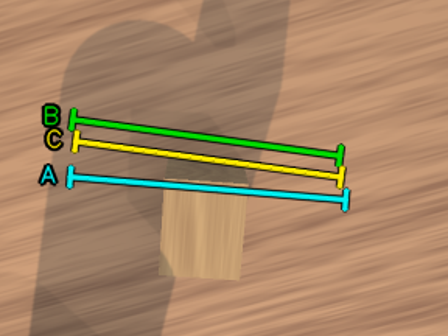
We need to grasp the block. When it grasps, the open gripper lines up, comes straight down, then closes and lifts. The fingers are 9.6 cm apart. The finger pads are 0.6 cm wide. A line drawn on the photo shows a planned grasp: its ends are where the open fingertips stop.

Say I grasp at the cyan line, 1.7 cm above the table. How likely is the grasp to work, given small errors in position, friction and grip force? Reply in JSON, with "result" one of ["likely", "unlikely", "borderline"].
{"result": "likely"}
